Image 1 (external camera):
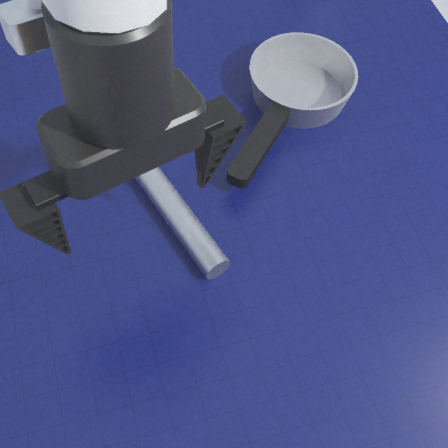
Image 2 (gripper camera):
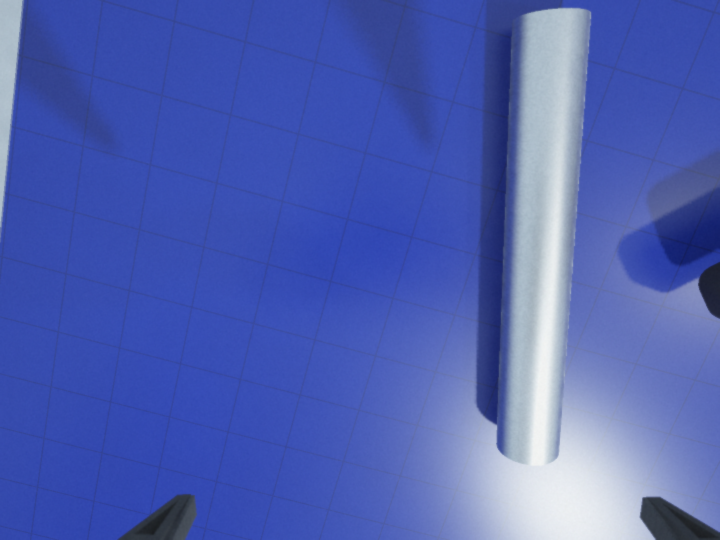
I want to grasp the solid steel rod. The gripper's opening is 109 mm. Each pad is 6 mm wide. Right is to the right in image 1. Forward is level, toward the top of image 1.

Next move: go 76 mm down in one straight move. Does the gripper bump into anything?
Yes
